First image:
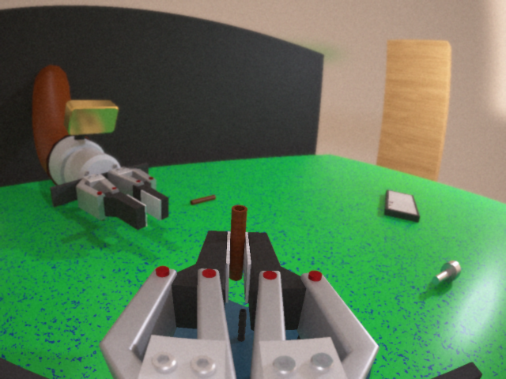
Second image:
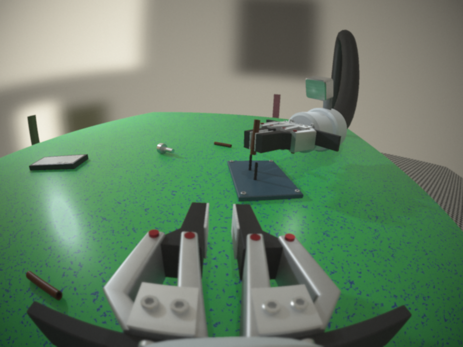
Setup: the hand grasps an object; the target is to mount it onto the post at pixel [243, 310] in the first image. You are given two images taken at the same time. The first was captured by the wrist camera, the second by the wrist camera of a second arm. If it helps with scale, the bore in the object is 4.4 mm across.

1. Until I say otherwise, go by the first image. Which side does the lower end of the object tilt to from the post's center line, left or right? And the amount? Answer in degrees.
0 degrees
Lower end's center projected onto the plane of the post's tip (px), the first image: [234, 296]

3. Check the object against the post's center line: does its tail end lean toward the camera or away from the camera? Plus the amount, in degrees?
Toward, 5 degrees

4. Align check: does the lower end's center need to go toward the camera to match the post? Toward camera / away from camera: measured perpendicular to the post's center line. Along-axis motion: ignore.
Yes
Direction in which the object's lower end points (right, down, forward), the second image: [-0.10, 0.94, 0.33]
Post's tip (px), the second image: [256, 162]
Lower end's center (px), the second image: [252, 154]
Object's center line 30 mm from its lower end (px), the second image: [256, 126]
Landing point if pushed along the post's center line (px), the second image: [252, 165]
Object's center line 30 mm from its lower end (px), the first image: [238, 223]
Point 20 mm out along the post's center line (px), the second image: [257, 145]
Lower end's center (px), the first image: [235, 276]
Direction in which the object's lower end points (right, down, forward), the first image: [-0.07, 0.92, 0.38]
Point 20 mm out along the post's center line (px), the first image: [245, 277]

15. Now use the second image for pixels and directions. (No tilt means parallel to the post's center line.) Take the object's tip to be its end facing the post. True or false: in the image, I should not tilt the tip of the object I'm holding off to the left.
True

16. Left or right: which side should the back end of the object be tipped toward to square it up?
Left
